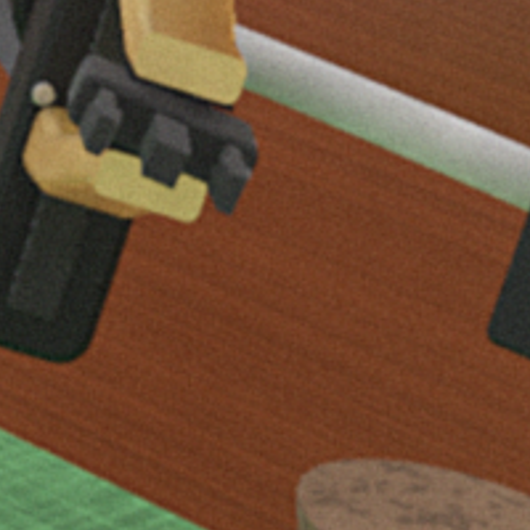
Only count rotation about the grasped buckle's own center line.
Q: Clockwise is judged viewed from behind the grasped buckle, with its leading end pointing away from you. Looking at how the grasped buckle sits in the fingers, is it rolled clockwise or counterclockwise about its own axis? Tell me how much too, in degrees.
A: Counterclockwise, 6°
